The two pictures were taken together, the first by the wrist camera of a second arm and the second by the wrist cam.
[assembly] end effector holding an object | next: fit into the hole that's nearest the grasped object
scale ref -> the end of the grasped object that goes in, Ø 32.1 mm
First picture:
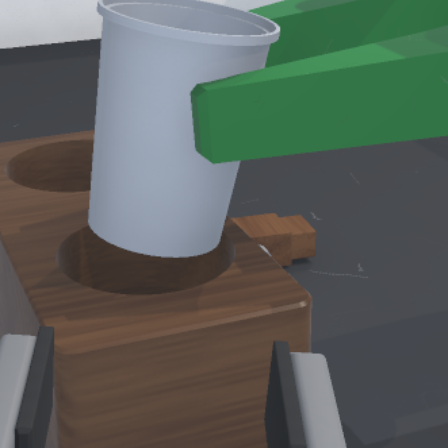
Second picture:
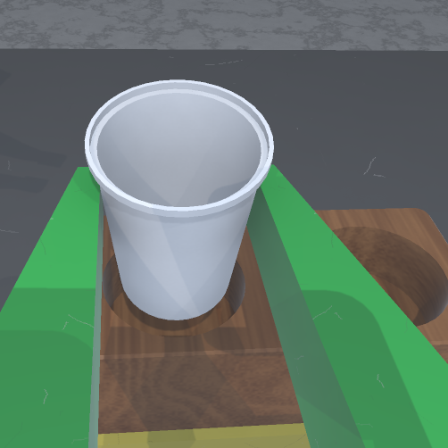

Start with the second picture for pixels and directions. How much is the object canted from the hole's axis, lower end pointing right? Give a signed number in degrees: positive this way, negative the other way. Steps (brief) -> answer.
Lower end at [175, 271]
50 mm back along its center line: [179, 148]
If it were straight, that would be at [182, 124]
The difference has a component of 2.0 px left
At about 4.34 px/mm, that's 2.0 / 4.34 = 0.5 mm
Its tail end leans asin(0.5 / 50) = 1° that way, so its lower end points right
Answer: 1
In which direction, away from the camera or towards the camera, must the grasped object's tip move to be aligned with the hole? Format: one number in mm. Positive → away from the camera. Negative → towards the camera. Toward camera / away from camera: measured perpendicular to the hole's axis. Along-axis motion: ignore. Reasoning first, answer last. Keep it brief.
The second picture: lower end at [175, 271], hole at [174, 279]
The first picture: lower end at [154, 227], hole at [145, 251]
Let g be the gap along the axis, d the offset away from the second picture's camera, and s the offset to the right in the second picture
s ≈ 0.3 mm
In the second picture it looks 2.3 mm out along the axis: 0.68 g + 0.73 d = 2.3
In the first picture it looks 5.5 mm out along the axis: 0.9 g - 0.09 d + 0.43 s = 5.5
Solving: g = 5.7 mm, d = -2.2 mm
Answer: 2.2
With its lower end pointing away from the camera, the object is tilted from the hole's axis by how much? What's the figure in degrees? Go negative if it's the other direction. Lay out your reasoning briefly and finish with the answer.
If it were straight, the object would be seen about 44° from end-on
It's seen about 33° from end-on
Its tail end leans 44 - 33 = 11° towards the camera, so its lower end points away from the camera
Answer: 11
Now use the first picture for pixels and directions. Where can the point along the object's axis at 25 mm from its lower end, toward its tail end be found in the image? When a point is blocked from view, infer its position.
[170, 130]
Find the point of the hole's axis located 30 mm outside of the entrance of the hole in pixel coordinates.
[141, 134]
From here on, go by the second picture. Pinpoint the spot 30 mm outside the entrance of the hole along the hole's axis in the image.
[177, 203]
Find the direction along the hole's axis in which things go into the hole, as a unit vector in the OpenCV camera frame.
[-0.03, 0.76, 0.65]
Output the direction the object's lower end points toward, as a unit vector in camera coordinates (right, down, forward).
[-0.02, 0.63, 0.78]
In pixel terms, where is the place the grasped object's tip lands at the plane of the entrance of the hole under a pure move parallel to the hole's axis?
[174, 285]
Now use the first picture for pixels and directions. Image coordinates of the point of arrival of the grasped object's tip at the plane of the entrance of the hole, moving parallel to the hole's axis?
[154, 249]
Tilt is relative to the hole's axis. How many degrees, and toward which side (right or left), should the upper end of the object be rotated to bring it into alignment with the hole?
10° to the left
